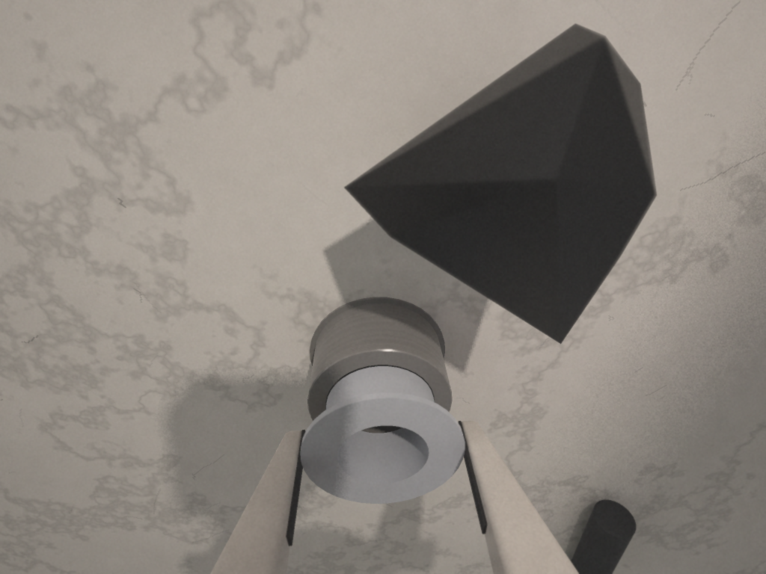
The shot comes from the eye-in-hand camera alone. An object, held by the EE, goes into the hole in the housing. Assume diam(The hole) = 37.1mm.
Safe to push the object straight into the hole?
Yes. It's lined up and straight, so guide it straight in.
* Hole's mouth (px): (380, 405)
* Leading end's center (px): (380, 406)
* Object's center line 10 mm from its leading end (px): (381, 430)
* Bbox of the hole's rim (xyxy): [325, 364, 434, 441]
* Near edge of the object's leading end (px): (378, 366)
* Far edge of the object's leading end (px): (382, 441)
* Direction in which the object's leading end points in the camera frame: [-0.05, -0.52, 0.85]
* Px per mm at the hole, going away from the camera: 2.1
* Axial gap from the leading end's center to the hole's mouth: 0.4 mm
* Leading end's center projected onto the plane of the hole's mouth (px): (380, 405)
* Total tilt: 1°
